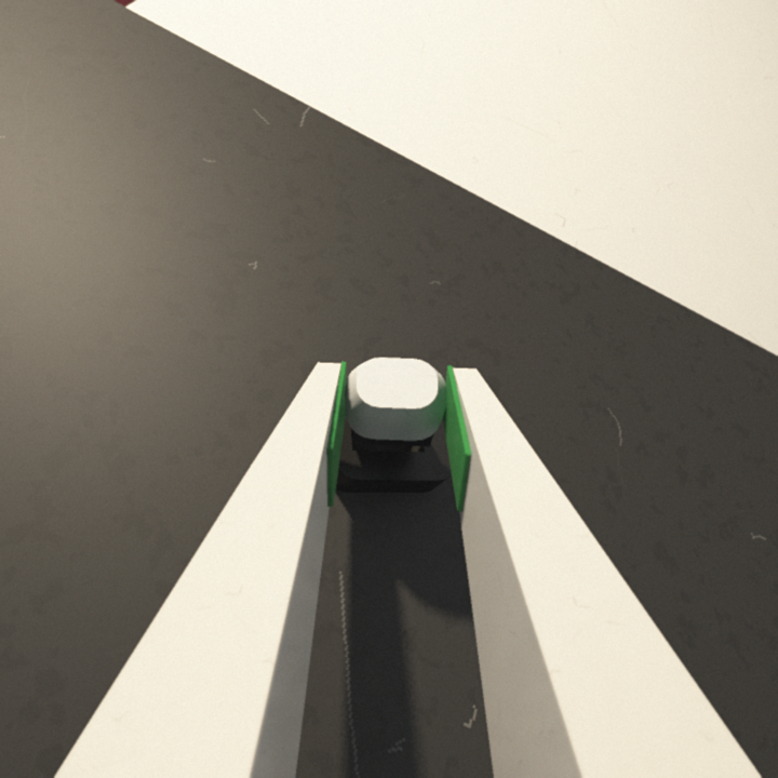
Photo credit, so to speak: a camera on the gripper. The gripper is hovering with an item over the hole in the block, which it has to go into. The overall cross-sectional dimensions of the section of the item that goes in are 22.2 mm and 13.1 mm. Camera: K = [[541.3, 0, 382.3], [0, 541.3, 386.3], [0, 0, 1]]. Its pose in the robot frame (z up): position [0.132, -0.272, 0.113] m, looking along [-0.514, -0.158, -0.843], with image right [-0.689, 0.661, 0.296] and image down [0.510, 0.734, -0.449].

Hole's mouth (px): (387, 429)
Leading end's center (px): (392, 424)
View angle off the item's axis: 22°
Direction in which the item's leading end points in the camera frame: [-0.03, 0.44, 0.90]
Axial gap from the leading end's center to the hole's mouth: 4.4 mm
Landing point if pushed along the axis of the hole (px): (387, 430)
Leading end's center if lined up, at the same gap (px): (391, 424)
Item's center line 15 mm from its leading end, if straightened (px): (409, 403)
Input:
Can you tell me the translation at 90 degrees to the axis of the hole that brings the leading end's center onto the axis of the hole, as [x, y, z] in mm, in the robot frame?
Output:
[0.1, -0.2, 0.0]
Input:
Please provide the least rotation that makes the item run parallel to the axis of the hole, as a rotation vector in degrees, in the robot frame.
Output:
[-9, -13, 0]
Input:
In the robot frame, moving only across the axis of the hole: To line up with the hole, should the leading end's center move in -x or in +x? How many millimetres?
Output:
0.1 mm +x
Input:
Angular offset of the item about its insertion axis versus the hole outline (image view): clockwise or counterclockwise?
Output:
clockwise
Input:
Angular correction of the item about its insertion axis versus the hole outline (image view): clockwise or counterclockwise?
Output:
counterclockwise
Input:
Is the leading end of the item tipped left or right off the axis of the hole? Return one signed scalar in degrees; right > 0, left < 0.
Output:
16
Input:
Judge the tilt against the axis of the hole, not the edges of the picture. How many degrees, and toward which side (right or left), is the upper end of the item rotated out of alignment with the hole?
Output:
16° to the left
